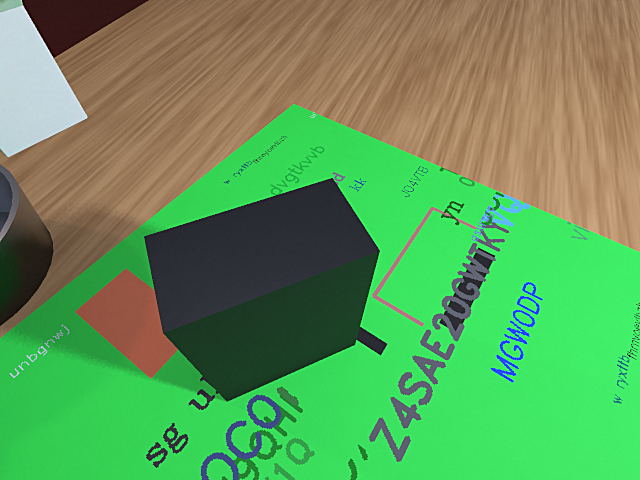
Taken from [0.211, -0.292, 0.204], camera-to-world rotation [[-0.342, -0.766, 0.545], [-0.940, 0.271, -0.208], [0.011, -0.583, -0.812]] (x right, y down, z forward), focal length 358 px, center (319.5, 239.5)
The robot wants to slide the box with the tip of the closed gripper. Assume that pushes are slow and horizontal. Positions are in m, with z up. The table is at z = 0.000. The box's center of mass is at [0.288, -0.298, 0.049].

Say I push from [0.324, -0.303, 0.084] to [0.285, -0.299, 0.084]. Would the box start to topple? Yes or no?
Yes
